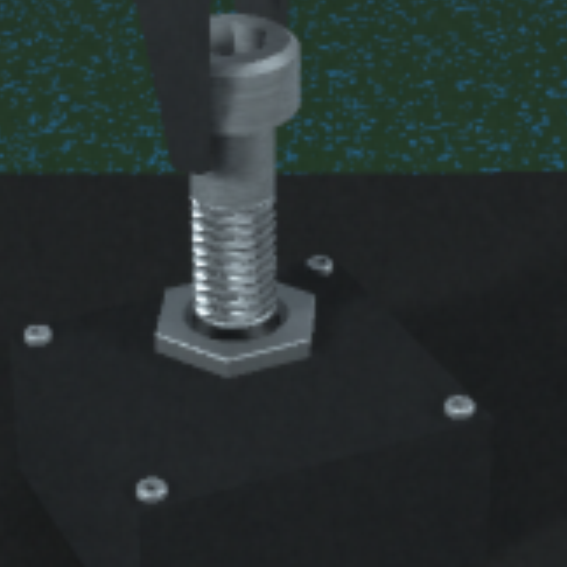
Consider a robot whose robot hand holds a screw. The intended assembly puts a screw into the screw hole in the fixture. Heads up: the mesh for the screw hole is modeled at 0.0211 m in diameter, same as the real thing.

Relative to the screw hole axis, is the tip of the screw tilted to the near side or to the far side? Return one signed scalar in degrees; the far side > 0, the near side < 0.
0.0
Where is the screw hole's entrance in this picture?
[235, 313]
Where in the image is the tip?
[235, 308]
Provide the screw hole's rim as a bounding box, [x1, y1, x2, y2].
[191, 291, 280, 337]
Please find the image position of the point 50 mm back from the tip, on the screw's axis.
[231, 120]
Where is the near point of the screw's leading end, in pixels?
[236, 328]
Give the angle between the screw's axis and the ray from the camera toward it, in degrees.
58.9 deg
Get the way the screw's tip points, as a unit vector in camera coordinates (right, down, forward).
[0.06, 0.86, 0.51]
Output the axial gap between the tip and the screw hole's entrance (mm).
1.4 mm
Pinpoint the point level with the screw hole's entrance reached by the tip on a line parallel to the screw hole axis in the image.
[235, 313]
